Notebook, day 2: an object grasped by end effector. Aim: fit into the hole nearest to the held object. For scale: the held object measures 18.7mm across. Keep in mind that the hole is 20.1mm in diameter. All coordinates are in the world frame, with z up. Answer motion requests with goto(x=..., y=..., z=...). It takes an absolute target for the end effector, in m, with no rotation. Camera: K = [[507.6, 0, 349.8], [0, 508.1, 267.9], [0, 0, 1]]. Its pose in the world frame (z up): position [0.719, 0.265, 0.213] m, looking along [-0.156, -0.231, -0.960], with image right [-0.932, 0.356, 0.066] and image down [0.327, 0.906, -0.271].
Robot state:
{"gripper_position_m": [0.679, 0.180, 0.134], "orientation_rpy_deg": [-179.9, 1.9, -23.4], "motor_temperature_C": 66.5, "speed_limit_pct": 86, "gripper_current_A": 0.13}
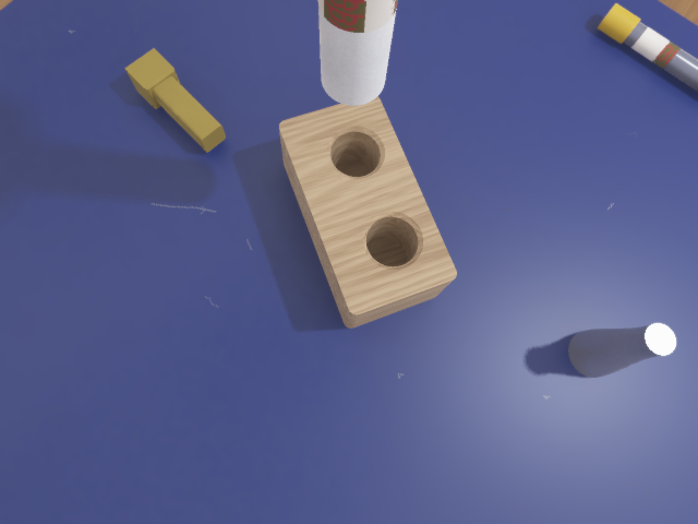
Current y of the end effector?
0.180 m

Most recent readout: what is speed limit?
86%

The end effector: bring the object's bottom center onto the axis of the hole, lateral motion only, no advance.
goto(x=0.672, y=0.176, z=0.134)
